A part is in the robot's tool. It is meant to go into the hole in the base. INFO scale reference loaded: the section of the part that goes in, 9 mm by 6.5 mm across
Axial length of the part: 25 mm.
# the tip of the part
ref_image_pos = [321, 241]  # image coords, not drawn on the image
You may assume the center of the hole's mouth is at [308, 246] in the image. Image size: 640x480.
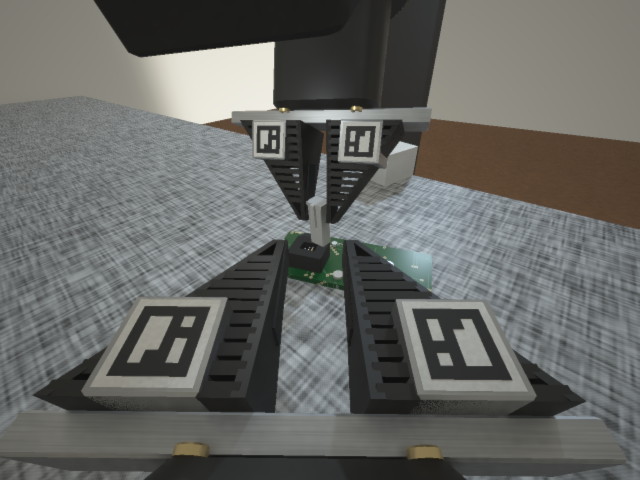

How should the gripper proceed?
Swing the part's top 2 degrees right, pivoting on its lower end. Turn it 23 degrees counterclockwise, as seen from its top. Shift the part 7.1 mm left and 6.3 mm to the far side. Then guide it straight in.
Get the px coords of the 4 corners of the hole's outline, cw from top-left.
[303, 241], [318, 244], [314, 251], [299, 248]
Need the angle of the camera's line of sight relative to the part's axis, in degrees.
55 degrees
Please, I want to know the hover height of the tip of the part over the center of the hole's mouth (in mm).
7.4 mm
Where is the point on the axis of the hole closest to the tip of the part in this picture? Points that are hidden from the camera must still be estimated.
[308, 236]
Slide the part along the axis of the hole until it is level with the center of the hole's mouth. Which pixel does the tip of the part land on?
[321, 252]
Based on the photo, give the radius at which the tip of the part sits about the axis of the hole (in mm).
9.5 mm
